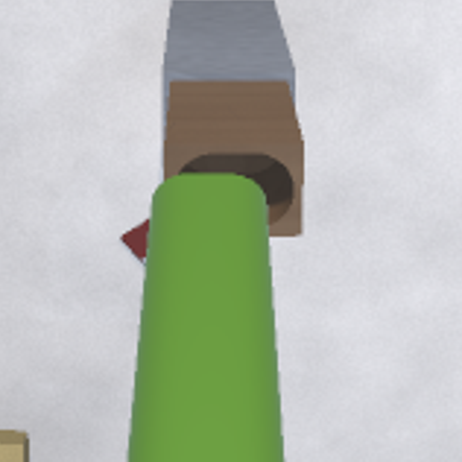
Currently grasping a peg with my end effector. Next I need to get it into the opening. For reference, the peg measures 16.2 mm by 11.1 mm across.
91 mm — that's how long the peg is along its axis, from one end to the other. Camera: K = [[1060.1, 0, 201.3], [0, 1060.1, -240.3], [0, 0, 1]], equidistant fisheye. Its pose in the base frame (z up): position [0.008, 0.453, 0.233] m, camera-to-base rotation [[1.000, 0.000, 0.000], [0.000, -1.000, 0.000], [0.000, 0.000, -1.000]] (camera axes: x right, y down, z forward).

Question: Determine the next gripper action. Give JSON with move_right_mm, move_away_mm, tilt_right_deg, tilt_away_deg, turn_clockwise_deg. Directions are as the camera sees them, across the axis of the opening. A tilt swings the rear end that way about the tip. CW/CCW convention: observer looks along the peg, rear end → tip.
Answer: {"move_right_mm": 3.6, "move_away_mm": 0.2, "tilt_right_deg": 1, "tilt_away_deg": -12, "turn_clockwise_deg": 0}

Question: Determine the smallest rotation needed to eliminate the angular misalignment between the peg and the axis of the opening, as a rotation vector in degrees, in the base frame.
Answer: [-12, 1, 0]

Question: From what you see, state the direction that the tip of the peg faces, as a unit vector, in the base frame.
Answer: [0.01, 0.20, -0.98]

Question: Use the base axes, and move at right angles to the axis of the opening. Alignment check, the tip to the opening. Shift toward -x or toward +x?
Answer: +x

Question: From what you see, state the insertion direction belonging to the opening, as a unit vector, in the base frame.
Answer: [0.00, 0.00, -1.00]
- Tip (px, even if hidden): (208, 201)
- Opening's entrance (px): (234, 191)
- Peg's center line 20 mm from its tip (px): (207, 290)
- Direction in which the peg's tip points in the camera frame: [0.01, -0.20, 0.98]
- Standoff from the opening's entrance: 3.5 mm
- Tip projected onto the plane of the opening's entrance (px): (208, 191)
